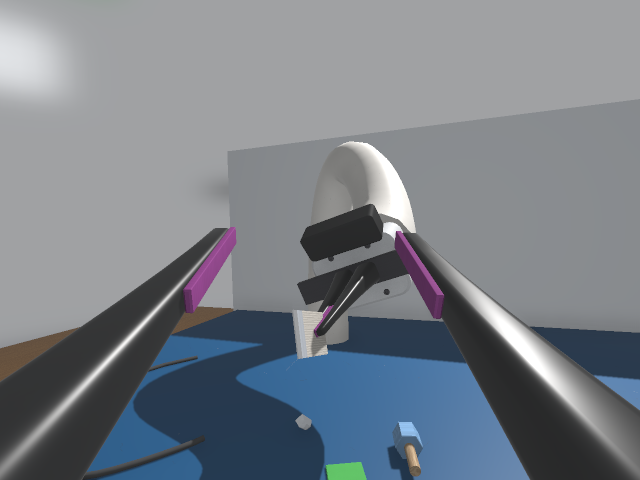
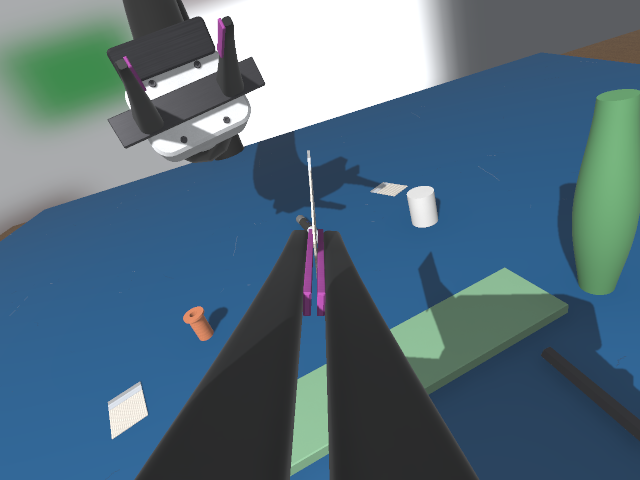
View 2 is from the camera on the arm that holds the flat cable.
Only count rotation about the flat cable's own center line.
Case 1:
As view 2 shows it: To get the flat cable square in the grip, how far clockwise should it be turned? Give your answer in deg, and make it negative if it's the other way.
5

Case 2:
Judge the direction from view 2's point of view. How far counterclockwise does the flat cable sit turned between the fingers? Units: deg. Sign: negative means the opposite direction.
5

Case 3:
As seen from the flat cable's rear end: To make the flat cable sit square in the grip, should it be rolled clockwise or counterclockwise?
clockwise
